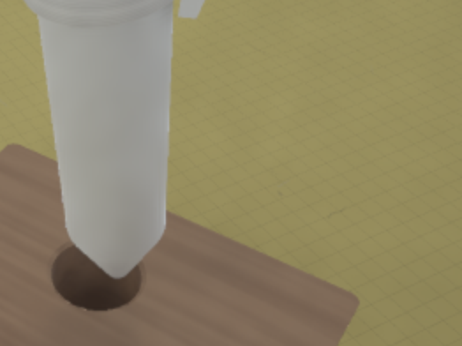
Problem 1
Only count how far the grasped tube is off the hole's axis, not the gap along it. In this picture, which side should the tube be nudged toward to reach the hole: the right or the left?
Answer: It should be nudged toward the left.
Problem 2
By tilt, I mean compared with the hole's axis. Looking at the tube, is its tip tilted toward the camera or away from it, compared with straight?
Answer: away
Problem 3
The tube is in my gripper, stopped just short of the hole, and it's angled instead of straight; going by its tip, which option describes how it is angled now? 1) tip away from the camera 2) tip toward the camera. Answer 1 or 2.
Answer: 1
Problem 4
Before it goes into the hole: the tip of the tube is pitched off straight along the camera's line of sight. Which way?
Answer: Away from the lens
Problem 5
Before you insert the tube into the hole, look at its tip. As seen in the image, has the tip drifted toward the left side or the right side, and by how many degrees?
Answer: The right side, 6.2 degrees
